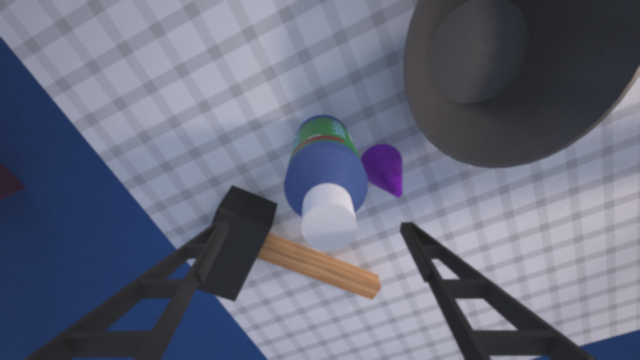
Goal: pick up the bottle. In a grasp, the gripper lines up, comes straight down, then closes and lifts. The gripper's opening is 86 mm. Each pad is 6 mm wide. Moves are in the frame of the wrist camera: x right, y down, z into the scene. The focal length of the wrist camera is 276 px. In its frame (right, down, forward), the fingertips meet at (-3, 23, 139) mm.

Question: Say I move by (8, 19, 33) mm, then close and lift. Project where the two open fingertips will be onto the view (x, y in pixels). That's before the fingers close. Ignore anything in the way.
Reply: (259, 247) and (397, 248)

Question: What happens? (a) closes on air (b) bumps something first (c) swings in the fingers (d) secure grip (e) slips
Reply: a
